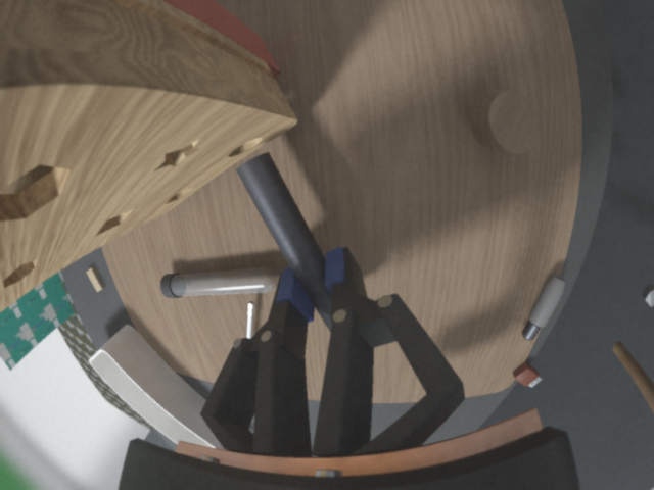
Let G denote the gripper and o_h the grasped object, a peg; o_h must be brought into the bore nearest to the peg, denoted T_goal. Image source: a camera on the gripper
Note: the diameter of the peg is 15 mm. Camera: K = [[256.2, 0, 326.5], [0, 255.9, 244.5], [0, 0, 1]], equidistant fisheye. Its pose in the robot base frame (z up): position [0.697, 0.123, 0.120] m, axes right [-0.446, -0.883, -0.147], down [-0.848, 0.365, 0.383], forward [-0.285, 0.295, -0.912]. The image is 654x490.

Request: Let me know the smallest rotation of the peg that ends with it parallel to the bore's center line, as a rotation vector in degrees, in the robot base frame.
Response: [0, 0, 0]
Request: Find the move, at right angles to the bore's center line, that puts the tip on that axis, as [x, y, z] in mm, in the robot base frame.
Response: [0.0, 0.0, 0.0]
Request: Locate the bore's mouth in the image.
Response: [245, 147]
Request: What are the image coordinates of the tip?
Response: [252, 161]
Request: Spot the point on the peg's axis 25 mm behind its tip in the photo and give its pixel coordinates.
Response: [281, 215]
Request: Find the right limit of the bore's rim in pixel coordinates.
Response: [262, 138]
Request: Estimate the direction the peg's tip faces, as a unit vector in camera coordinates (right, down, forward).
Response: [-0.45, -0.85, -0.29]
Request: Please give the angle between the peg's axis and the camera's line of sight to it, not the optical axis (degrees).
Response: 82.2°
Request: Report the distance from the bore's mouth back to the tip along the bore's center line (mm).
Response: 6.5 mm
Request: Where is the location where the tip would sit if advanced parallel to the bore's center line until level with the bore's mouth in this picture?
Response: [245, 147]
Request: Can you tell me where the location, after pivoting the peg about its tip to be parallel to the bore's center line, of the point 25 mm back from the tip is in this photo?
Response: [281, 215]
